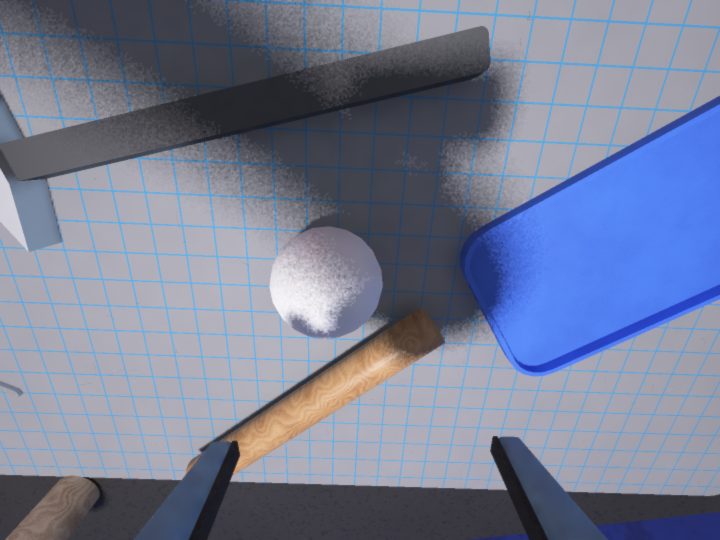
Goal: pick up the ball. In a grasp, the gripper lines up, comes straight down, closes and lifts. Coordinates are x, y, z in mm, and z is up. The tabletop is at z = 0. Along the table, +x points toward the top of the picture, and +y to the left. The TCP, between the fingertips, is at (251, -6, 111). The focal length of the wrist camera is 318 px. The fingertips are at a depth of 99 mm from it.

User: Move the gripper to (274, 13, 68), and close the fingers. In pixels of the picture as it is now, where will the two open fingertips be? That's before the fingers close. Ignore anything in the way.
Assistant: (221, 315) and (410, 312)

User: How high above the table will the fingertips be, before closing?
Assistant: 68 mm

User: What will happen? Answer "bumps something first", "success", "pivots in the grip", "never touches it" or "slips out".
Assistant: never touches it
